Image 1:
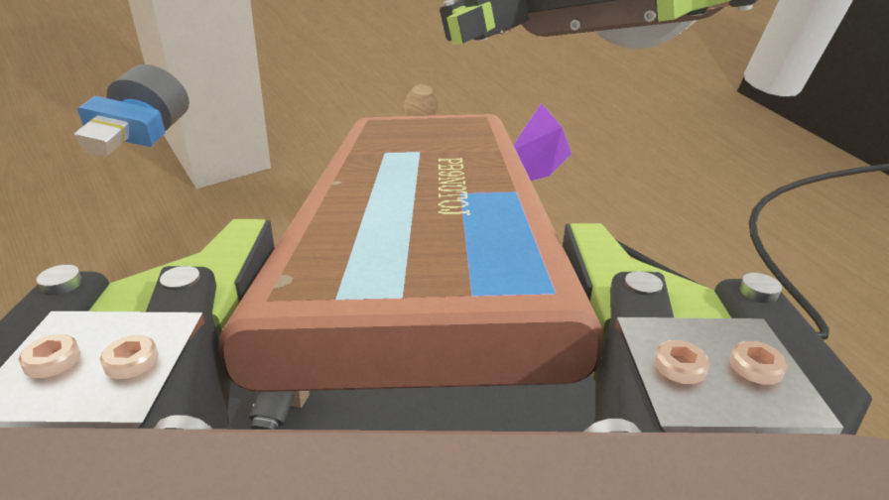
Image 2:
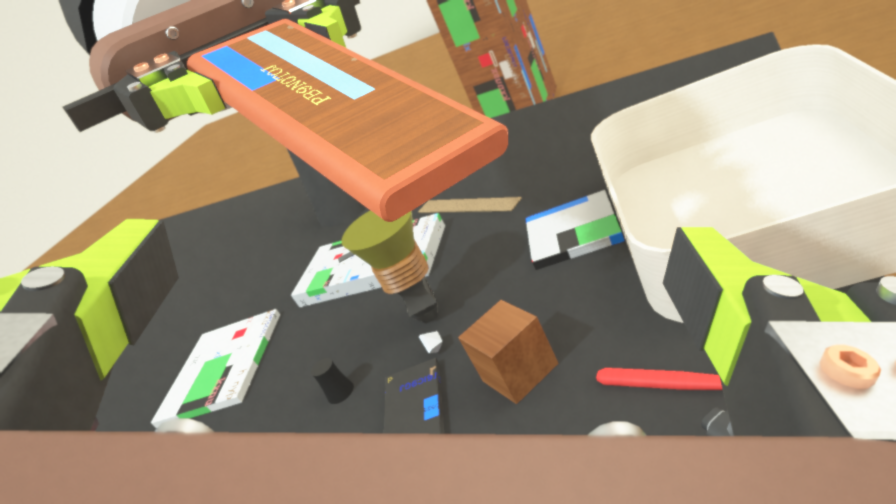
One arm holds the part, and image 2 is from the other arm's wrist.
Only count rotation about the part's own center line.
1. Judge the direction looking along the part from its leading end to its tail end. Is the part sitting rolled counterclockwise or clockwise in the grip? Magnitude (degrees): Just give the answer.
clockwise, 2°
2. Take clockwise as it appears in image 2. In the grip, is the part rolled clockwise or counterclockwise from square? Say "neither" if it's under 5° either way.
neither
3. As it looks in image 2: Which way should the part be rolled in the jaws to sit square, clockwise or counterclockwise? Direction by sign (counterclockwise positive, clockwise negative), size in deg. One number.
+2
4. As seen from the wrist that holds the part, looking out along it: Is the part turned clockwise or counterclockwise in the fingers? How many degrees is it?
counterclockwise, 2°
